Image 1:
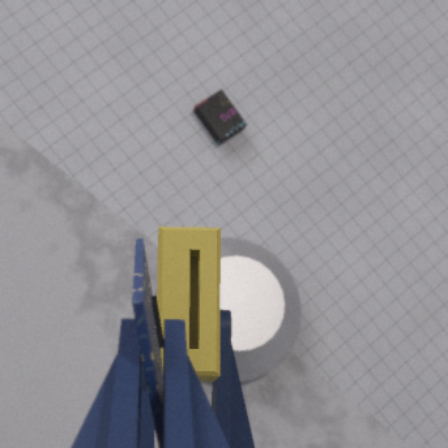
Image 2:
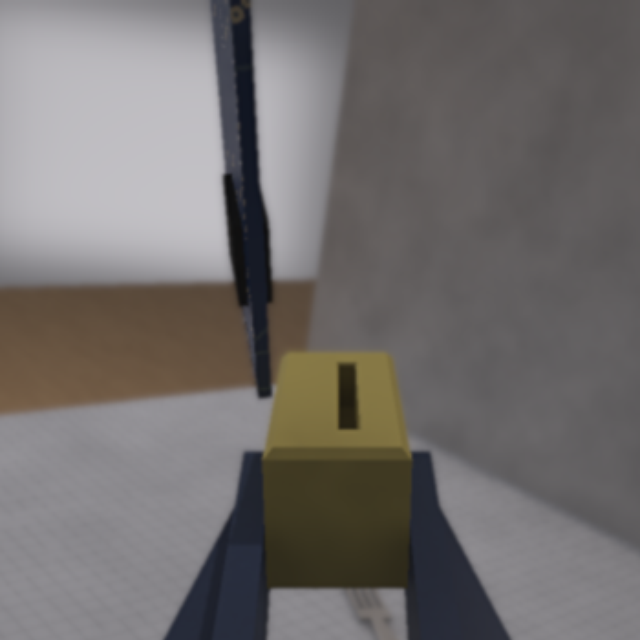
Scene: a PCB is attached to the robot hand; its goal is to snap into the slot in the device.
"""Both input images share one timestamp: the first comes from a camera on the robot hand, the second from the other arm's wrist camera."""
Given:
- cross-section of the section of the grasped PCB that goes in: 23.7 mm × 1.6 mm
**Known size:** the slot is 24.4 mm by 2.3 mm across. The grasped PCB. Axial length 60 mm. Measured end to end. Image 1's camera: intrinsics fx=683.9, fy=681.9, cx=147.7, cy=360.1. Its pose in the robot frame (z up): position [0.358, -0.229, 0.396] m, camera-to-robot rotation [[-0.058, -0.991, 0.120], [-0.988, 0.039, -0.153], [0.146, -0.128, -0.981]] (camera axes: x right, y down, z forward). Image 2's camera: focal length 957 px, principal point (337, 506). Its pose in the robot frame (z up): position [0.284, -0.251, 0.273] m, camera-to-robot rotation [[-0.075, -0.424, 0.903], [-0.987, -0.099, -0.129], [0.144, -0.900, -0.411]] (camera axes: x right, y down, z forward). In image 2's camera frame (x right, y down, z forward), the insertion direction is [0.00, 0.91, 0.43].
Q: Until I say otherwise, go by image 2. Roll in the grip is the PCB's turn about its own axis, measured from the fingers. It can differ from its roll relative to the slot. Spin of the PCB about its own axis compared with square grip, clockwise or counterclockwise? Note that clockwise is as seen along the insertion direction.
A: Counterclockwise

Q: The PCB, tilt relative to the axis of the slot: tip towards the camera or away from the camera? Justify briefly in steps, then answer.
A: If it were straight, the PCB would be seen about 75° from end-on
It's seen about 50° from end-on
Its rear end leans 75 - 50 = 25° towards the camera, so its tip points away from the camera
Final answer: Away

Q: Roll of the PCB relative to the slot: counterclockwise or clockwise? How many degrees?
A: 11° counterclockwise

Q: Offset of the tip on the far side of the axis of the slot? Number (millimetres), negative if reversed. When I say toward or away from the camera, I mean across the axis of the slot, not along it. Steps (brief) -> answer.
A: Image 2: tip at (251, 328), slot at (348, 392)
Image 1: tip at (148, 289), slot at (194, 299)
Let g be the gap along the axis, d the offset away from image 2's camera, and s the offset to the right in image 2
s ≈ -11.2 mm
In image 2 it looks 7.3 mm out along the axis: 0.95 g + 0.32 d + 0.02 s = 7.3
In image 1 it looks -1.2 mm out along the axis: 0.22 g + 0.92 d + 0.33 s = -1.2
Solving: g = 7.6 mm, d = 0.9 mm
Final answer: 0.9
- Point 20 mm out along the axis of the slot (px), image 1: (201, 279)
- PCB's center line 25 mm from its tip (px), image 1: (149, 317)
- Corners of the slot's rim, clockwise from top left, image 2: (338, 362), (355, 362), (359, 429), (338, 429)
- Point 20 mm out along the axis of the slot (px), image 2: (348, 218)
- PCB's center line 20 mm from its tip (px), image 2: (240, 171)
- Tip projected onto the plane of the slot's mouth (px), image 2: (253, 391)
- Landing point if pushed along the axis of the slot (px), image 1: (148, 296)

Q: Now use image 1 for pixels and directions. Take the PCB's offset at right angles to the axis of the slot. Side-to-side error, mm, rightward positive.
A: -11.2 mm

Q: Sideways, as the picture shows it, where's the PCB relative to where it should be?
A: Too far left
